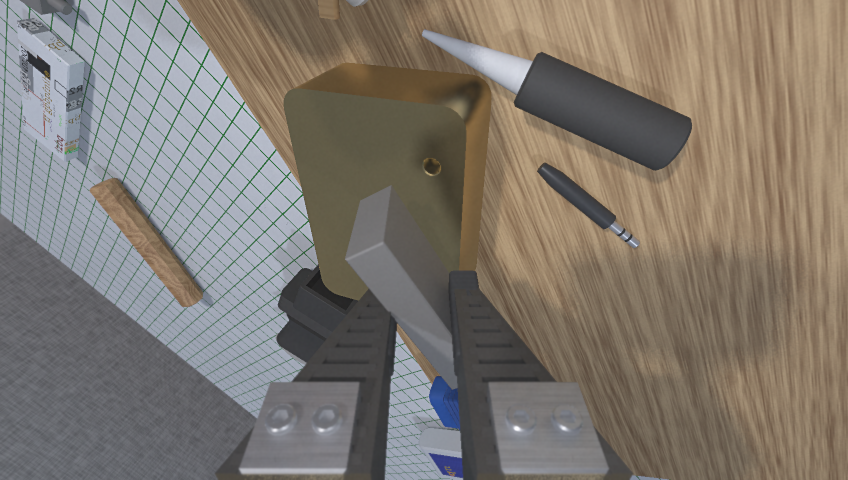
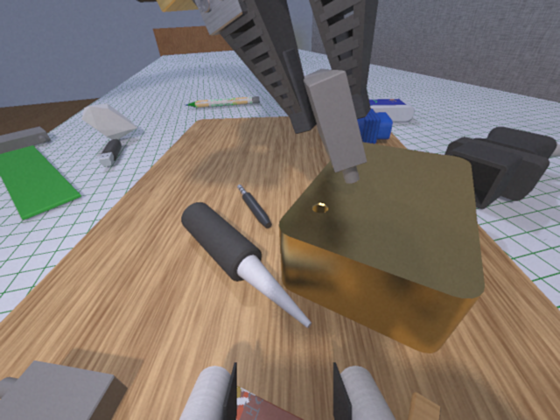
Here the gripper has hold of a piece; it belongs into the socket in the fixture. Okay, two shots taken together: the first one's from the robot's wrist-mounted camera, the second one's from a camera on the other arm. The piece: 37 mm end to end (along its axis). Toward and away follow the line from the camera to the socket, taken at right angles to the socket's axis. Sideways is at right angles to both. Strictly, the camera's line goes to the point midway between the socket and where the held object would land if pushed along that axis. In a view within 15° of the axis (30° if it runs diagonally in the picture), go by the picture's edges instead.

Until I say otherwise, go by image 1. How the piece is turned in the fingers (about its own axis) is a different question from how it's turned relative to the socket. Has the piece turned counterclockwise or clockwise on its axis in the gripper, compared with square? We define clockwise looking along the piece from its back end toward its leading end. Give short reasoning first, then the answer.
Across its leading end, its midline runs from (416, 248) to (429, 242)
Square in the fingers, that would run from (415, 245) to (430, 245)
So it's rolled about 29° counterclockwise
Final answer: Counterclockwise

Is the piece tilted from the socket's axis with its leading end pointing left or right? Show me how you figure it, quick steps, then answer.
Leading end at (422, 245)
30 mm back along its center line: (422, 308)
If it were straight, that would be at (385, 307)
The difference has a component of 31.4 px right
At about 3.55 px/mm, that's 31.4 / 3.55 = 8.8 mm
Its back end leans asin(8.8 / 30) = 17° that way, so its leading end points left
Final answer: Left

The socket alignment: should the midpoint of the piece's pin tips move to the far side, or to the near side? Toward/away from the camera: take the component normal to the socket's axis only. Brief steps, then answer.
Image 1: leading end at (422, 245), socket at (431, 222)
Image 2: leading end at (341, 161), socket at (337, 182)
Let g be the gap along the axis, d the offset away from image 1's camera, and s the offset to the right in image 1
s ≈ 1.7 mm
In image 1 it looks 8.3 mm out along the axis: 0.64 g + 0.77 d - 0.01 s = 8.3
In image 2 it looks 0.7 mm across the axis (right is positive): 0.64 d - 0.77 s = 0.7
Solving: g = 9.2 mm, d = 3.1 mm
Final answer: Near side

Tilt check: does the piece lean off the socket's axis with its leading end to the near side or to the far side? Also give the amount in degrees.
Far side, 12 deg

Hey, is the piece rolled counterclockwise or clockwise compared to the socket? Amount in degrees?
Counterclockwise, 29 deg

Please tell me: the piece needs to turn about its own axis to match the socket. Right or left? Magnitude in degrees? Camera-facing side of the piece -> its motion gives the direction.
Right, 29 deg

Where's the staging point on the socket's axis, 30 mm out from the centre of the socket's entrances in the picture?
(397, 277)

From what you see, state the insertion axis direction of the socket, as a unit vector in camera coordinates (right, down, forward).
[0.35, -0.58, 0.74]

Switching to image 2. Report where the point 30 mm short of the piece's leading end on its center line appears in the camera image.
(322, 93)

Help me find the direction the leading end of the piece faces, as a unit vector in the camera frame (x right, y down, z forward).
[0.37, 0.82, 0.44]

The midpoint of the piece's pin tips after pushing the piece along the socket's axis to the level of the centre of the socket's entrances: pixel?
(339, 179)

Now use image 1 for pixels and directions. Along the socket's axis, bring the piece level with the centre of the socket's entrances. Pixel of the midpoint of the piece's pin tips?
(432, 230)

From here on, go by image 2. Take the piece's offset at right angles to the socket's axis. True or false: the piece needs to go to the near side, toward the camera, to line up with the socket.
True

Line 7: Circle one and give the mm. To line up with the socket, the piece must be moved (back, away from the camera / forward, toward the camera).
Forward, toward the camera, 3.5 mm
